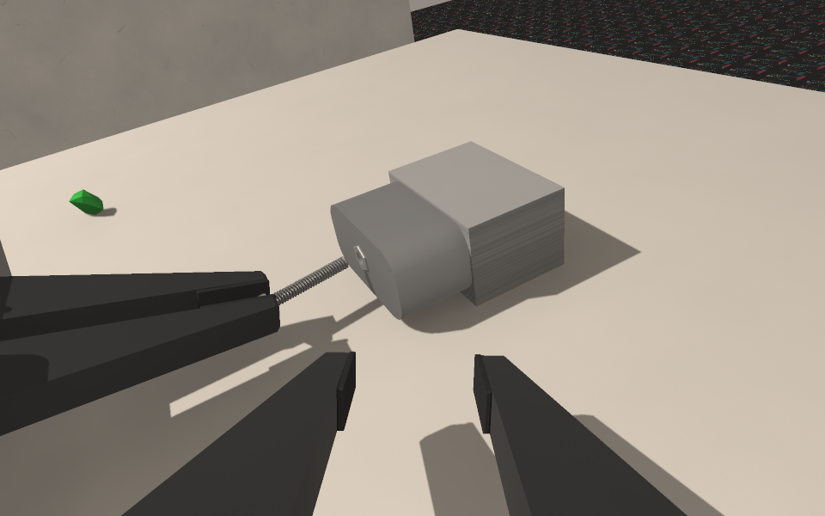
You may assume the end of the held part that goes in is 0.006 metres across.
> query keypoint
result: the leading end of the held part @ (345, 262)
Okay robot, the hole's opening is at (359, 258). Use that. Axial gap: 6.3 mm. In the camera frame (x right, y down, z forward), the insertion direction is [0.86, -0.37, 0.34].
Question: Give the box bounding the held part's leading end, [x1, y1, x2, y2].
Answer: [341, 256, 348, 267]

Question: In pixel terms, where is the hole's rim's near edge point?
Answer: (361, 258)

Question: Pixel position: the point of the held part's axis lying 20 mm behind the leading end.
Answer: (306, 282)

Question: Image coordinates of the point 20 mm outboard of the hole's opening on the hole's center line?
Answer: (318, 275)

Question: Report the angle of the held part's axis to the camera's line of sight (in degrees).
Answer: 70

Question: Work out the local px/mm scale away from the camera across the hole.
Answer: 0.6

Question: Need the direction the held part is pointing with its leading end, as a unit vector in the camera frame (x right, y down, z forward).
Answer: [0.77, -0.45, 0.45]

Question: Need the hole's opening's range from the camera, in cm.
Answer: 25.3 cm

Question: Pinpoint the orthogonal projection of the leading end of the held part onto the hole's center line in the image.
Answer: (347, 264)

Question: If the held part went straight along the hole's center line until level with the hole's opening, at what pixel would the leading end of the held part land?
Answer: (357, 256)

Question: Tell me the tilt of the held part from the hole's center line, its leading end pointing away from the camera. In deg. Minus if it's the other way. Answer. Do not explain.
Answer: 8

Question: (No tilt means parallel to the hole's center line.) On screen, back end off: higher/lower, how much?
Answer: Lower, 6°

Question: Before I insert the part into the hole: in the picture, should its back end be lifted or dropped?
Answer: Lifted

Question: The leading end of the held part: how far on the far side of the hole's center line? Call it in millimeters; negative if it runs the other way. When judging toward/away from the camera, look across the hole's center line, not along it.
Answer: 1.8
